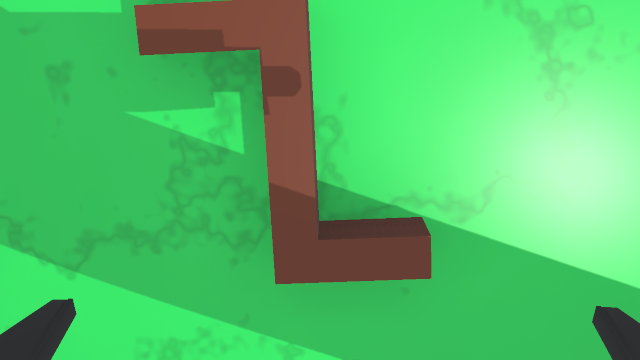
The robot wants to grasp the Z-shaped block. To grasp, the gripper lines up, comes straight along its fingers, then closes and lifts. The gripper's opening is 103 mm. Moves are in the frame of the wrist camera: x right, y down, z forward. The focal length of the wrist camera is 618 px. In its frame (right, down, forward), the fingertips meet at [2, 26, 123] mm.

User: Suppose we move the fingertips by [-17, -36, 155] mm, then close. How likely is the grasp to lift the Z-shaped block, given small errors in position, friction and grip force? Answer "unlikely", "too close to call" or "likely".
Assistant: likely

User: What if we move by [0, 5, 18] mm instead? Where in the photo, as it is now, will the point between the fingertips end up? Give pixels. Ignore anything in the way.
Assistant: [330, 316]

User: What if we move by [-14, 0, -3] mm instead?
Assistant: [260, 313]

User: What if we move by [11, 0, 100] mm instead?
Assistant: [356, 251]

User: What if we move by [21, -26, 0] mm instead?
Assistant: [435, 177]

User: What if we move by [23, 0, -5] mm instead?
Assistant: [455, 314]

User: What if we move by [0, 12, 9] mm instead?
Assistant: [331, 355]
